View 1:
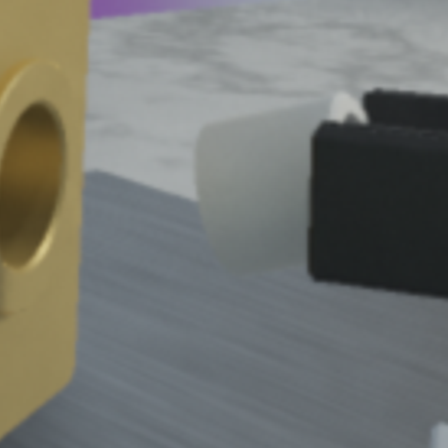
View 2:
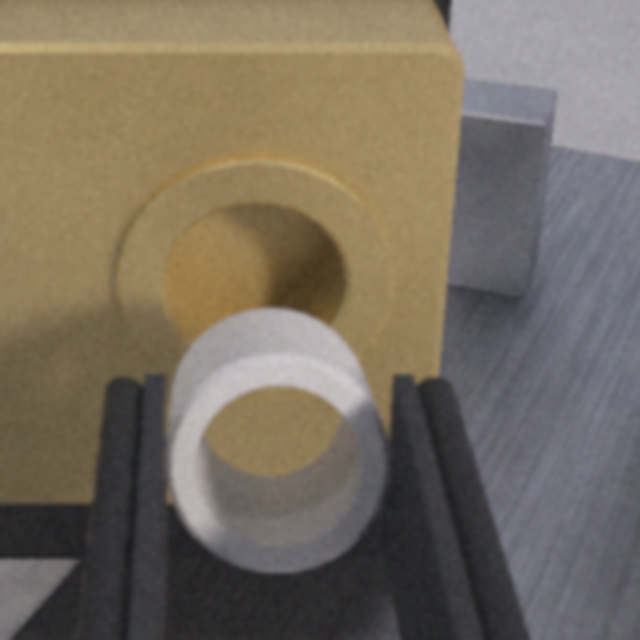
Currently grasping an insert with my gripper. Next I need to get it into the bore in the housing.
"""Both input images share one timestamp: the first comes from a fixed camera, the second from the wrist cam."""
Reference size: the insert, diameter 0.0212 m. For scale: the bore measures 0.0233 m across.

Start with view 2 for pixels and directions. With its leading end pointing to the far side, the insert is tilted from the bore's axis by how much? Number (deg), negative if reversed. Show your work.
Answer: If it were straight, the insert would be seen about 35° from end-on
It's seen about 17° from end-on
Its back end leans 35 - 17 = 18° to the near side, so its leading end points to the far side
So: 18
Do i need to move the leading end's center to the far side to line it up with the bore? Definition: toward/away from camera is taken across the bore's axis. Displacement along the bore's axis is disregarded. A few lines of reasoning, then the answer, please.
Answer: View 2: leading end at (269, 405), bore at (255, 287)
View 1: leading end at (227, 198), bore at (32, 185)
Let g be the gap along the axis, d the offset away from view 2's camera, and s the offset to the right in view 2
s ≈ 0.5 mm
In view 2 it looks 12.7 mm out along the axis: 0.5 g + 0.87 d = 12.7
In view 1 it looks 26.4 mm out along the axis: 0.92 g + 0.14 d + 0.37 s = 26.4
Solving: g = 28.8 mm, d = -1.9 mm
So: yes
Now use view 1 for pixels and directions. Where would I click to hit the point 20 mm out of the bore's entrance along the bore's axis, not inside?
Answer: (164, 204)
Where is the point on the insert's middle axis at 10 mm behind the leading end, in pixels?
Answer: (295, 184)
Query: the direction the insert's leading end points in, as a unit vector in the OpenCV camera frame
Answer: [-0.90, 0.27, 0.35]
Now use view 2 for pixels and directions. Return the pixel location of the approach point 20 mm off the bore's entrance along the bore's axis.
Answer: (262, 375)
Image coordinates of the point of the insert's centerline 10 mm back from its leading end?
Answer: (273, 434)
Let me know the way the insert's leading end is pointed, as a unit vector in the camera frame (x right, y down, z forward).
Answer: [0.01, -0.11, 0.99]
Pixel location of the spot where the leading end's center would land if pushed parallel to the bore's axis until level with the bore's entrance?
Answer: (258, 273)
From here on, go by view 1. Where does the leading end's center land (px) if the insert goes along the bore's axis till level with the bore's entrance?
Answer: (33, 171)
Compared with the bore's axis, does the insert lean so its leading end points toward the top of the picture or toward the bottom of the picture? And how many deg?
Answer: 17° down
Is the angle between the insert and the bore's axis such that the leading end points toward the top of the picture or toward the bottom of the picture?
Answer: down
